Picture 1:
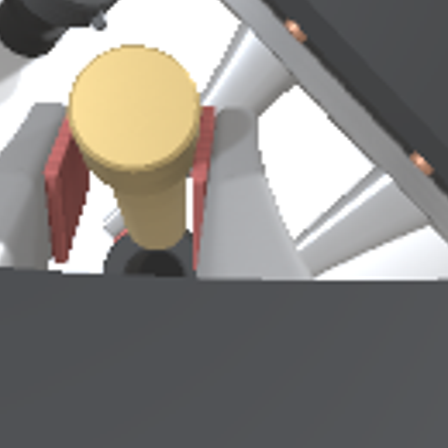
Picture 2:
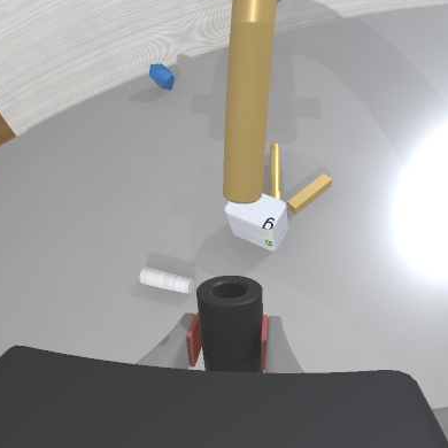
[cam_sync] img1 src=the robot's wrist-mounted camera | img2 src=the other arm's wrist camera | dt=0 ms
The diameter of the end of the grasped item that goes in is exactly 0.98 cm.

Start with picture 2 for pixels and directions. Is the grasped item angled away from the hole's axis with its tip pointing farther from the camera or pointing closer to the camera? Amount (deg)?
farther, 9°
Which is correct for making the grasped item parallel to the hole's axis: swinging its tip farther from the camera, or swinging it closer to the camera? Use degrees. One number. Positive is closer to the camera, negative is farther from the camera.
9
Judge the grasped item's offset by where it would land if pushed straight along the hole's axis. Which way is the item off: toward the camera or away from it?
Toward the camera, 10.5 mm.
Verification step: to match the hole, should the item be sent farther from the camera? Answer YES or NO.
YES
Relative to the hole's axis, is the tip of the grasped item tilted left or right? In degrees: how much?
left, 2°
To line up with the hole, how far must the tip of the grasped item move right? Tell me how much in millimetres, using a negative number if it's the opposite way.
-4.3
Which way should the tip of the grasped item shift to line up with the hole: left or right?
left
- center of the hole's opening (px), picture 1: (155, 278)
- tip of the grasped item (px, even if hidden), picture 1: (156, 220)
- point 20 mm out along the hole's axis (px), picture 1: (141, 283)
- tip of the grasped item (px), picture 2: (242, 197)
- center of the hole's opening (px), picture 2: (229, 288)
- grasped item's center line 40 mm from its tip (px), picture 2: (251, 34)
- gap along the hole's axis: 30.6 mm
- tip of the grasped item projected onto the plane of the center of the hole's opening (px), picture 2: (244, 305)
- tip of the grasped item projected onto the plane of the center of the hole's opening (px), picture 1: (174, 222)
